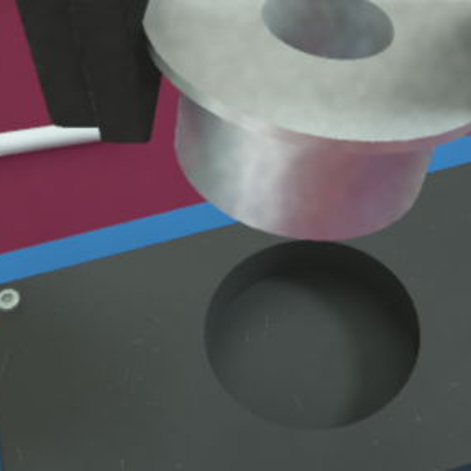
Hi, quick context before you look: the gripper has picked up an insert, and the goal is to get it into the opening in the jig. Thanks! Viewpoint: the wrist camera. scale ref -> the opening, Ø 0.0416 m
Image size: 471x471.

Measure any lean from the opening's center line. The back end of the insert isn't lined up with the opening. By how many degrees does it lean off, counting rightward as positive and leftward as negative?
+10°
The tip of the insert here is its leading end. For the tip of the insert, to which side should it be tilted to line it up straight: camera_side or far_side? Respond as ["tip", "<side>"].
["tip", "far_side"]
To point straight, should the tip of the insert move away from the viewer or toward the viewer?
away
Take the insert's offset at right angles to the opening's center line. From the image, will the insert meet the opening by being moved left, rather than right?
No
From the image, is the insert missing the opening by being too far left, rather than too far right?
Yes
